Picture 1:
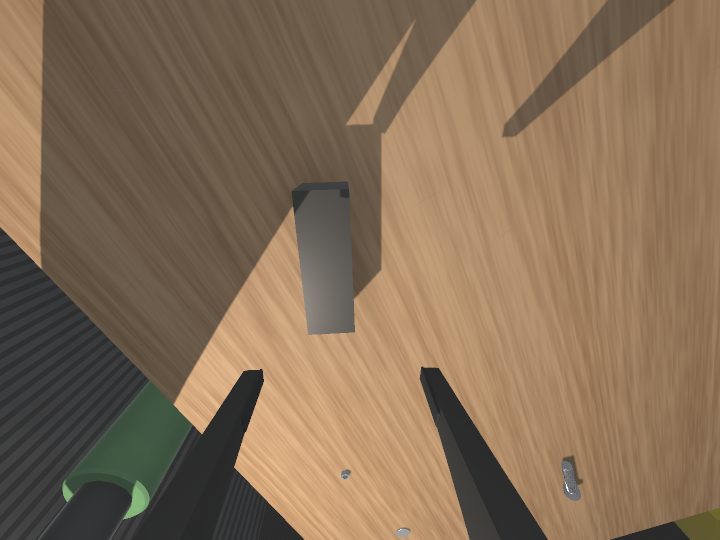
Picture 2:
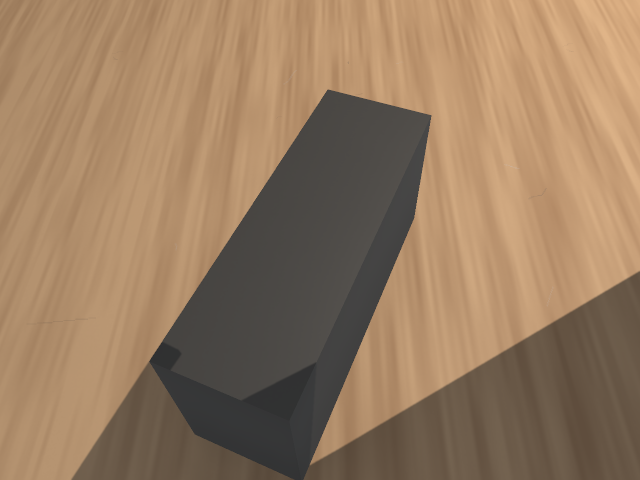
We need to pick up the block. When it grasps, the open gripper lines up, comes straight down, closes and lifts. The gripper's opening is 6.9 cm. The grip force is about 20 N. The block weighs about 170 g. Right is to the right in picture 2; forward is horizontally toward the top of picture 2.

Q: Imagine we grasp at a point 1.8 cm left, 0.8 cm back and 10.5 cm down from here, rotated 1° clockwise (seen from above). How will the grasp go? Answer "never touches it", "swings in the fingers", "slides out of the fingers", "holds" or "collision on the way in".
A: collision on the way in
